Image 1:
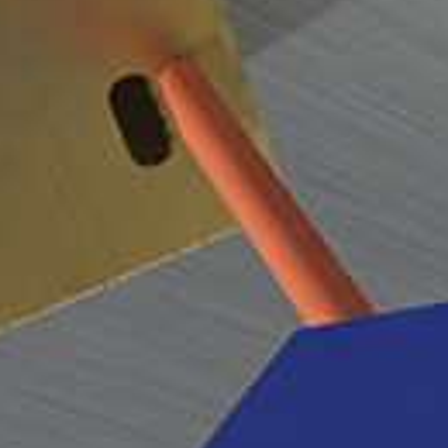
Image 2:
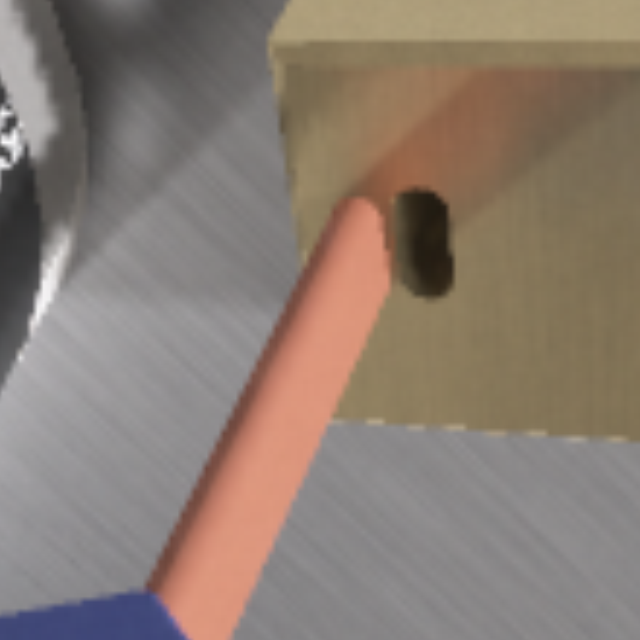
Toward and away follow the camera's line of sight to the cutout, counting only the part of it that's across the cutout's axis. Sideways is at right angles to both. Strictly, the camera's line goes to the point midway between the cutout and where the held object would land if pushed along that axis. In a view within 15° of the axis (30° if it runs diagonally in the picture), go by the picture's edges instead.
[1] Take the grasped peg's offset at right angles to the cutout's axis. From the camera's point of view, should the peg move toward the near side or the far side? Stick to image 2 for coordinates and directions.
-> Toward the near side.

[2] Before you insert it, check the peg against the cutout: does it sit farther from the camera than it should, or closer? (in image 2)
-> Farther

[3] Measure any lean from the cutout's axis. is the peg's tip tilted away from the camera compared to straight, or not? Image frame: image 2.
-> no

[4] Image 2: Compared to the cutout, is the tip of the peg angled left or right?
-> Right.

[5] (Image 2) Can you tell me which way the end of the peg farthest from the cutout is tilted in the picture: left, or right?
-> Left

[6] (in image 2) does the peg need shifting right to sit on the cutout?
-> yes

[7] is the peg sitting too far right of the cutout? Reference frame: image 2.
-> no
